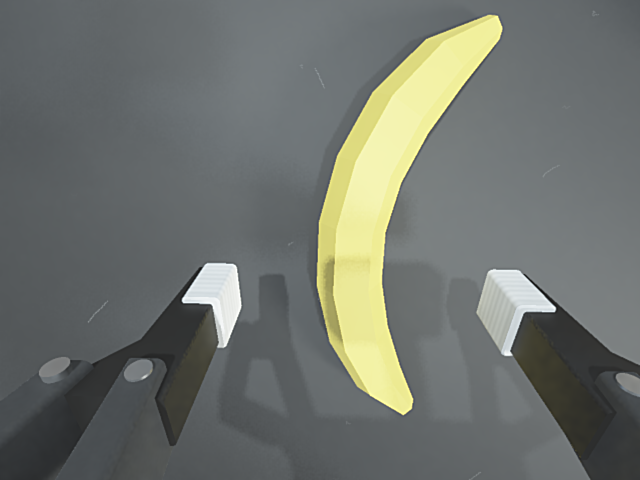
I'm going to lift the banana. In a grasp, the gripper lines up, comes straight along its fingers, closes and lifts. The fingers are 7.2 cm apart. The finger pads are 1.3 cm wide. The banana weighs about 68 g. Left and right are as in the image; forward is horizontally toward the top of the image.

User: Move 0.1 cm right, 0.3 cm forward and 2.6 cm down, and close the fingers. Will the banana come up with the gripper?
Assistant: No.

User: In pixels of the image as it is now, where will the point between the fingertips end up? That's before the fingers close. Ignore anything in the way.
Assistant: (354, 257)

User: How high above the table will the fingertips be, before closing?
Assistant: 2.8 cm

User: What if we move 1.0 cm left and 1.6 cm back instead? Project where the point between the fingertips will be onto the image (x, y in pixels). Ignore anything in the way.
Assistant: (326, 337)

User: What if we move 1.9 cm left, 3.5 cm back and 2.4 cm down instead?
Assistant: (302, 352)

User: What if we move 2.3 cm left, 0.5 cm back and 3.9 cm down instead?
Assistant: (296, 267)

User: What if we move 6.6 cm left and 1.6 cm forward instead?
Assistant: (136, 236)

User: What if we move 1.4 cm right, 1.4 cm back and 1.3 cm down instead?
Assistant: (396, 315)
